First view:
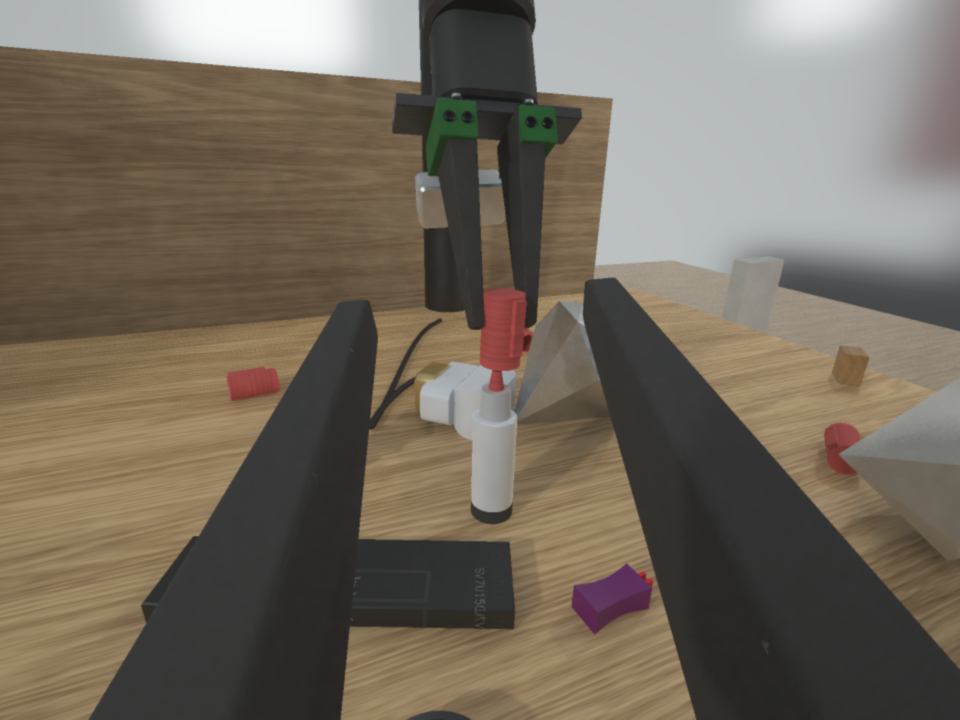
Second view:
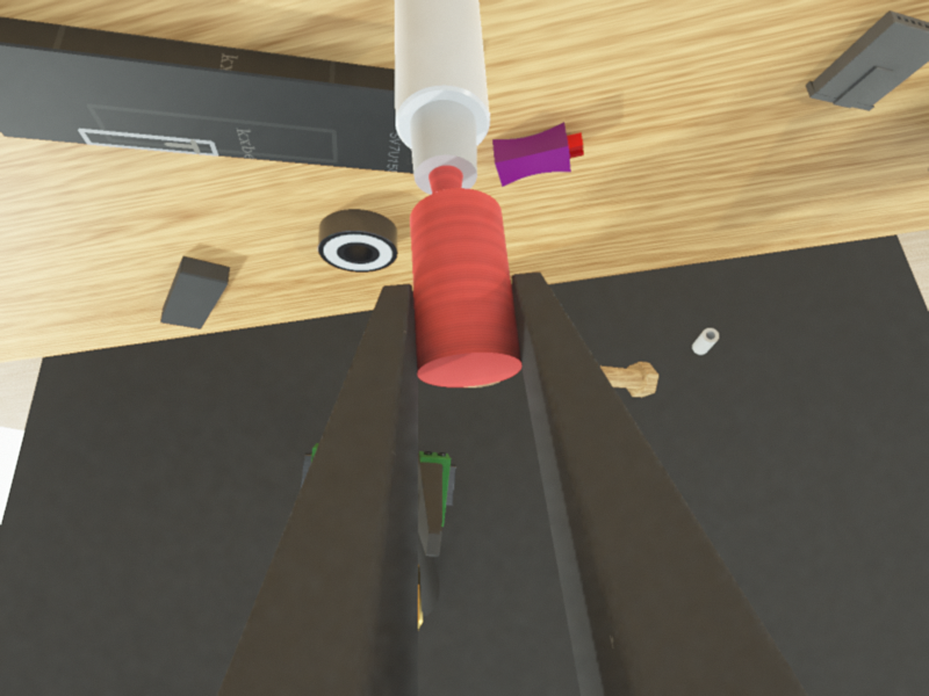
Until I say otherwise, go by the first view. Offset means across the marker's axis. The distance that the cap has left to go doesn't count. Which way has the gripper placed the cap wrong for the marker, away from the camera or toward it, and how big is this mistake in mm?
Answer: Away from the camera, 2.1 mm.

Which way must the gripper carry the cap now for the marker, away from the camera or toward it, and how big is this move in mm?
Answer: Toward the camera, 2.1 mm.

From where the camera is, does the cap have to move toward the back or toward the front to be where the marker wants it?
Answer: front

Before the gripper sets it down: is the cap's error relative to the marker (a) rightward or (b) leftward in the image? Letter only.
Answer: a

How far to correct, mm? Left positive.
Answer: 1.2 mm

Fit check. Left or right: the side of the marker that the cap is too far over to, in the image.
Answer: Right
